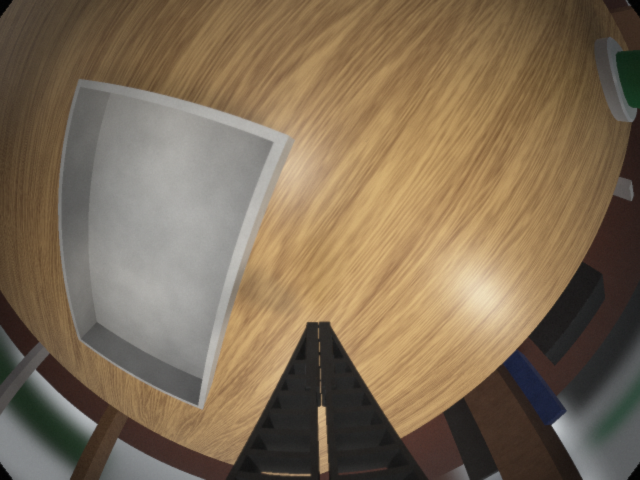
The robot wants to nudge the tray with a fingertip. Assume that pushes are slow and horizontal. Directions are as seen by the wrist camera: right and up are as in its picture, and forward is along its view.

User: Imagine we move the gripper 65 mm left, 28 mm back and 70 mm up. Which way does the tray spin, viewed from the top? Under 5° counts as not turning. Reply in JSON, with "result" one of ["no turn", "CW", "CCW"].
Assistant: {"result": "CCW"}

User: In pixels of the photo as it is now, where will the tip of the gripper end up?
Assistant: (176, 195)

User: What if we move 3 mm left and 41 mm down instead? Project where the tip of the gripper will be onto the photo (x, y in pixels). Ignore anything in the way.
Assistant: (313, 393)

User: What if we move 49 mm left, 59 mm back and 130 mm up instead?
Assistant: (196, 40)
